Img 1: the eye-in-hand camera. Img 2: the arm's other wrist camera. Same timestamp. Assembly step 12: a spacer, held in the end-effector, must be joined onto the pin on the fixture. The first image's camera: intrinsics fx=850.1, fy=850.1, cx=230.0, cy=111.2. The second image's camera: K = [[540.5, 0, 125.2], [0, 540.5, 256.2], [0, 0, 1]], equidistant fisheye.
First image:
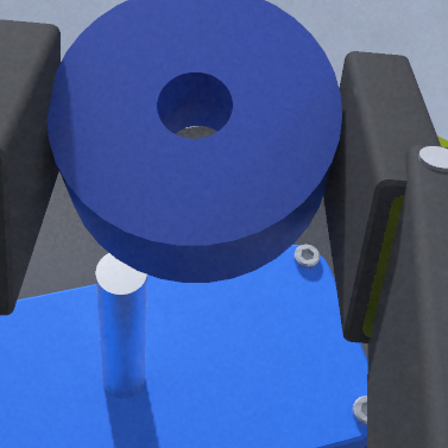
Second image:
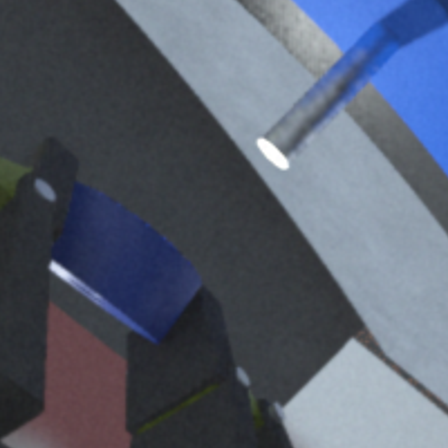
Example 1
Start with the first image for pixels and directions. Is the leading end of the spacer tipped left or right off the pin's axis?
Right
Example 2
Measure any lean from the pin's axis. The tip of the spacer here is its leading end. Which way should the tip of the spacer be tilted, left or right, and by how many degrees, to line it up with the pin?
Left, 5 degrees
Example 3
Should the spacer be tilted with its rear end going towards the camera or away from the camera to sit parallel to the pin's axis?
Away
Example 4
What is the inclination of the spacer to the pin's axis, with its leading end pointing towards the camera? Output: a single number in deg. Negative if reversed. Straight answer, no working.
-13
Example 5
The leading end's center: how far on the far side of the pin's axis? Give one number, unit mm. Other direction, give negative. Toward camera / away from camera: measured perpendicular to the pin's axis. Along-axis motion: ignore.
-2.1
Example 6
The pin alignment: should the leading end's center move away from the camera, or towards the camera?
Away
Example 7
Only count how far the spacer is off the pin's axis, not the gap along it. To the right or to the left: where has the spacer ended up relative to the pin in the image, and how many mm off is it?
To the right, 12.5 mm
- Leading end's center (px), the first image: (197, 155)
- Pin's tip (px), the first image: (121, 271)
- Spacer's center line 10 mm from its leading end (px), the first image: (196, 127)
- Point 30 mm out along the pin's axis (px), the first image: (119, 178)
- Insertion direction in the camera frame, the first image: [-0.09, 0.66, 0.75]
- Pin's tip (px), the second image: (272, 154)
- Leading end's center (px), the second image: (129, 233)
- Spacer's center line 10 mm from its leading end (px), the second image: (104, 267)
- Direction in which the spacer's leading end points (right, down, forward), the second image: [0.59, -0.80, 0.14]
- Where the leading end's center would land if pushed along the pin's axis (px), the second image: (245, 117)
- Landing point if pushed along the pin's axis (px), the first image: (186, 282)
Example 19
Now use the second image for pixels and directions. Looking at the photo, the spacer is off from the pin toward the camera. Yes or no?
Yes
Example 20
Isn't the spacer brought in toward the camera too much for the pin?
Yes
